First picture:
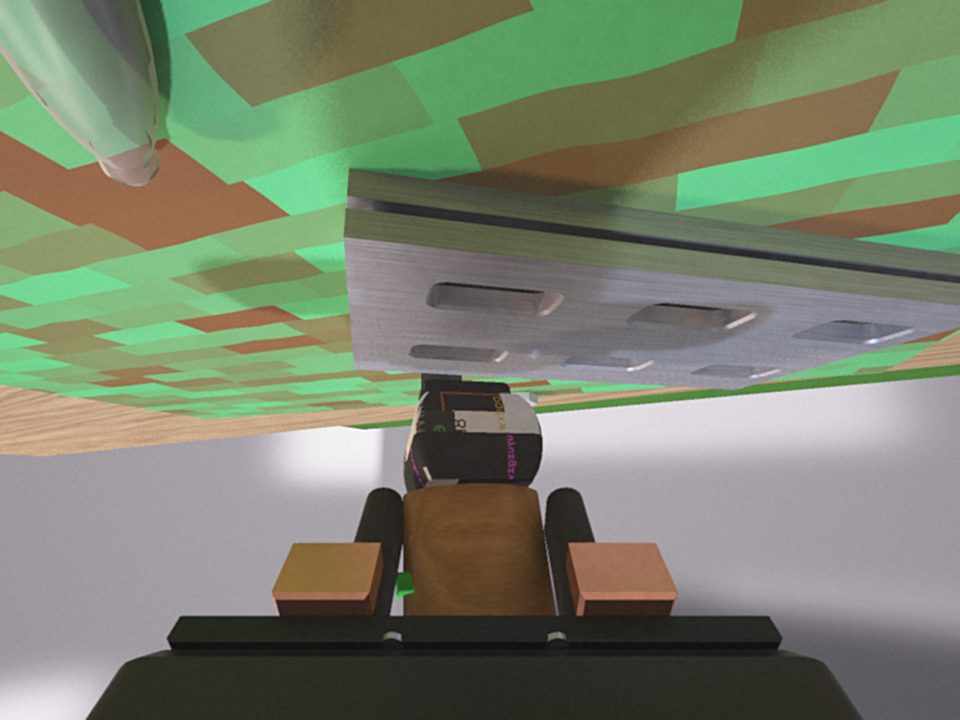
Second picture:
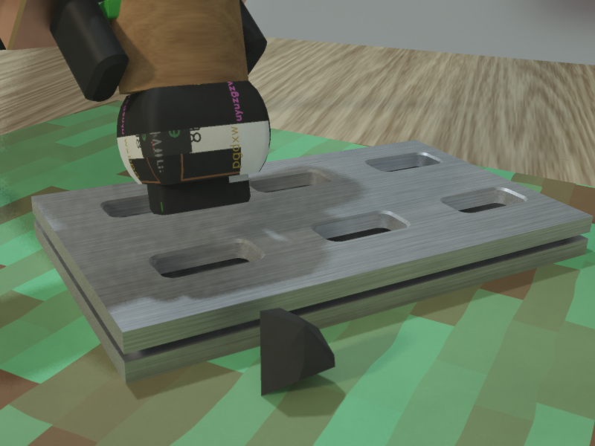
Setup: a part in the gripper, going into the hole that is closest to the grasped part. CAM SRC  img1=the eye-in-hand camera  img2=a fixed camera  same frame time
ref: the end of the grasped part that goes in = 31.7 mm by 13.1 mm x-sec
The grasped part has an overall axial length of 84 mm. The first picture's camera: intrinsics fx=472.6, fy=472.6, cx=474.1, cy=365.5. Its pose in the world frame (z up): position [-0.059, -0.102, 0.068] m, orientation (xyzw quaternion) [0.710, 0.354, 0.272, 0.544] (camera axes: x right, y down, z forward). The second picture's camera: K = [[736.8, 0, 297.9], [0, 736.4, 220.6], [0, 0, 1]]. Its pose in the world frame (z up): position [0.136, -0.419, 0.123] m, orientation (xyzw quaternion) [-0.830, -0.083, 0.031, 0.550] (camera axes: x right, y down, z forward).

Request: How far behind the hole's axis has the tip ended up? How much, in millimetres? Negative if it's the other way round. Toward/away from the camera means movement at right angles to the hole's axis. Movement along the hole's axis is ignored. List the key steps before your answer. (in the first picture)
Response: The first picture: tip at (464,389), hole at (458,354)
The second picture: tip at (201,207), hole at (207,257)
Let g be the gap along the axis, d the offset away from the first picture's camera, and s the offset to the right in the first picture
s ≈ 2.2 mm
In the first picture it looks 12.6 mm out along the axis: 0.96 g + 0.28 d = 12.6
In the second picture it looks 16.2 mm out along the axis: 0.9 g - 0.36 d + 0.25 s = 16.2
Solving: g = 14.9 mm, d = -6.2 mm
Answer: -6.2
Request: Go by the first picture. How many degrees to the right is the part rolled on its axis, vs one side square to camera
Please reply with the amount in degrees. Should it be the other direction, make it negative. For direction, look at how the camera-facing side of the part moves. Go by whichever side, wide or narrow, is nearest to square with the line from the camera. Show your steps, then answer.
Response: Across its tip, its midline runs from (422,387) to (504,391)
Square to the camera, that would run from (422,392) to (505,386)
So it's rolled about 14° to the right
Answer: 14
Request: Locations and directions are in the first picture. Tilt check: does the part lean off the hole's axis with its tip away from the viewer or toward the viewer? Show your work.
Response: If it were straight, the part would be seen about 78° from end-on
It's seen about 60° from end-on
Its tail end leans 78 - 60 = 18° toward the viewer, so its tip points away from the viewer
Answer: away
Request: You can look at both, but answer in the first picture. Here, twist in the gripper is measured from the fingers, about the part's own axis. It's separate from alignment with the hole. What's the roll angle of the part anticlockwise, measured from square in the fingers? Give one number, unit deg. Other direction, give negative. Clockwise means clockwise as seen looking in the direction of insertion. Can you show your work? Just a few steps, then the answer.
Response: Across its tip, its midline runs from (422,387) to (504,391)
Square in the fingers, that would run from (421,392) to (505,386)
So it's rolled about 13° clockwise
Answer: -13
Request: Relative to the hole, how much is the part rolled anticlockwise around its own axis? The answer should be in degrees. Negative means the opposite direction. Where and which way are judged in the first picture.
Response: -1
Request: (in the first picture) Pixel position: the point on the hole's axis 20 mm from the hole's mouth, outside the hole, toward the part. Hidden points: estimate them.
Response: (457,406)
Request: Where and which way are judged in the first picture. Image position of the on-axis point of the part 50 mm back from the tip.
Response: (475,533)
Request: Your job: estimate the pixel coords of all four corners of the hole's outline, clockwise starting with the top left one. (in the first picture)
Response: (414,344), (508,350), (497,362), (410,357)
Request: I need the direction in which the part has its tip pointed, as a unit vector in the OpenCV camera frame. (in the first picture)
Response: [-0.08, -0.84, 0.54]
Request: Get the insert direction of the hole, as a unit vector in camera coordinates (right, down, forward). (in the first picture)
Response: [0.00, -0.97, 0.26]
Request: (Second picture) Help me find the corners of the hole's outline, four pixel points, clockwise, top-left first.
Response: (147,257), (243,238), (266,256), (166,278)
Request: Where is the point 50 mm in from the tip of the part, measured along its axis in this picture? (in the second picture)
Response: (181,52)
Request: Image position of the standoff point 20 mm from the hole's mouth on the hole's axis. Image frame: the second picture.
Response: (206,200)
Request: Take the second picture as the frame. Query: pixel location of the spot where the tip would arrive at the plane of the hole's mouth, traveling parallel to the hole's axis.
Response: (202,249)
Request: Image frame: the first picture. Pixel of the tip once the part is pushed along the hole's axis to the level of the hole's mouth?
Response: (464,349)
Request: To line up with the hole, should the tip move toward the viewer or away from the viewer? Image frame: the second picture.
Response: toward
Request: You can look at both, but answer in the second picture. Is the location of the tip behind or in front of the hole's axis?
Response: behind
